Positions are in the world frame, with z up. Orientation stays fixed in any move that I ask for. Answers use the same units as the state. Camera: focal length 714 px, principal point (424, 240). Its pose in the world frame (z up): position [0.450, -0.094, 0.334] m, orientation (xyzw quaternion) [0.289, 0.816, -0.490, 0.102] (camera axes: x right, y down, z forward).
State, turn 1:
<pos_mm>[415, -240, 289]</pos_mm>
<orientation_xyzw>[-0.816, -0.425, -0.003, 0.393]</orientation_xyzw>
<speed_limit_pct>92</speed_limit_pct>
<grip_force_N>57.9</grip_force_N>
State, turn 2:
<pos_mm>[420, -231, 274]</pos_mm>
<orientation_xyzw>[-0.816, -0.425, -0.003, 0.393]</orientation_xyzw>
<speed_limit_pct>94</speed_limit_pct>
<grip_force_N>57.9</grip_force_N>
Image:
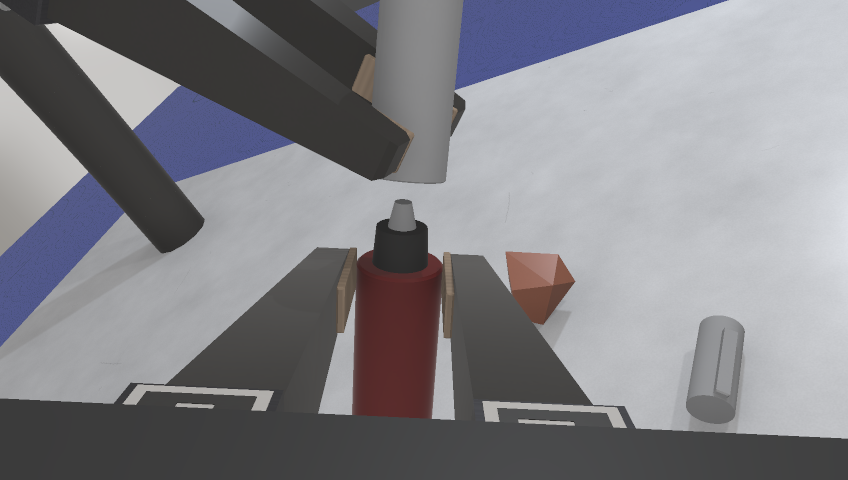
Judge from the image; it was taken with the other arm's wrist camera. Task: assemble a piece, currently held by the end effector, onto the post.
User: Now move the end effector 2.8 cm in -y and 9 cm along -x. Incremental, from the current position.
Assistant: [-90, -28, 0]
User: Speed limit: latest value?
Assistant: 94%
